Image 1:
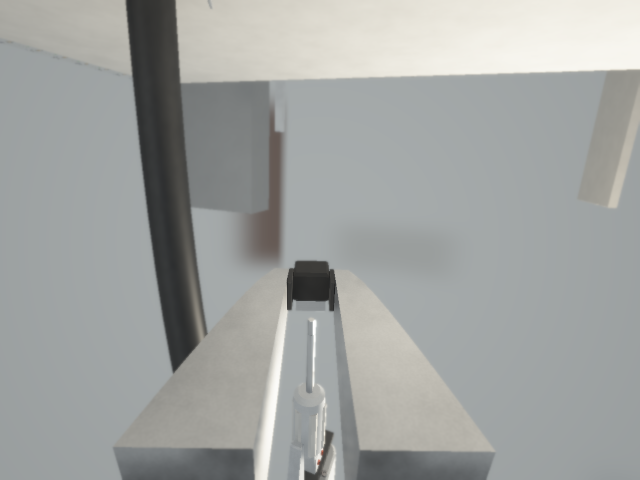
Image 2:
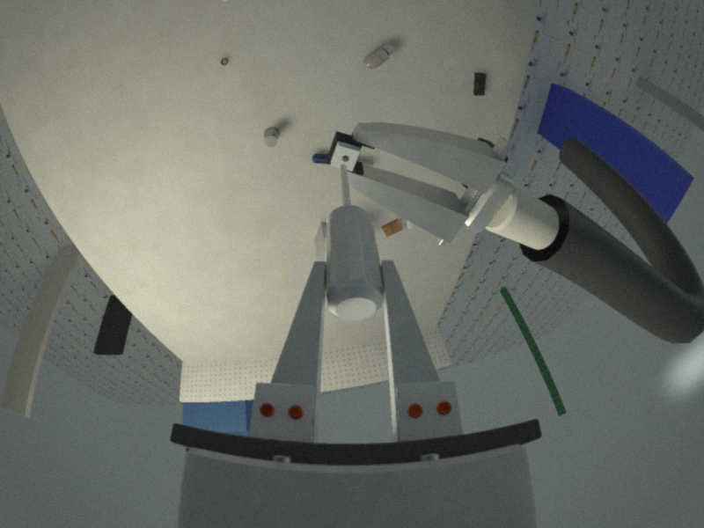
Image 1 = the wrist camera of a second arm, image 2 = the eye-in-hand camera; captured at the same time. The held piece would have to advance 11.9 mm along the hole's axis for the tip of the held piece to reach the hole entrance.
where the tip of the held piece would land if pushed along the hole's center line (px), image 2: (342, 158)
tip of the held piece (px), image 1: (311, 319)
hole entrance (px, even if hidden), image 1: (310, 303)
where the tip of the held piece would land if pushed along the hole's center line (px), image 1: (312, 302)
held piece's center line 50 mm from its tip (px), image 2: (347, 212)

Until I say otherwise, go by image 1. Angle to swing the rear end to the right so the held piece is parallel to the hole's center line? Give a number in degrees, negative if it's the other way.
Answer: 0

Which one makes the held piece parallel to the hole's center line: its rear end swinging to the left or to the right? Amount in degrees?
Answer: 0°
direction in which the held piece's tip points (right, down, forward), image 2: [-0.07, -0.73, 0.68]
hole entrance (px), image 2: (345, 158)

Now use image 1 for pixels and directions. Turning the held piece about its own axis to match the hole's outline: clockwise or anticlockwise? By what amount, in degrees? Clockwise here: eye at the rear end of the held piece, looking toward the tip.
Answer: Can't tell exactly from this view: probably between 28° clockwise and 6° anticlockwise. A closer look or another angle would help.
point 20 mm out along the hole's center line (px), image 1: (309, 332)
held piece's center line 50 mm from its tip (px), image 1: (309, 384)
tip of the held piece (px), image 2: (343, 166)
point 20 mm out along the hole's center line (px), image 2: (347, 172)
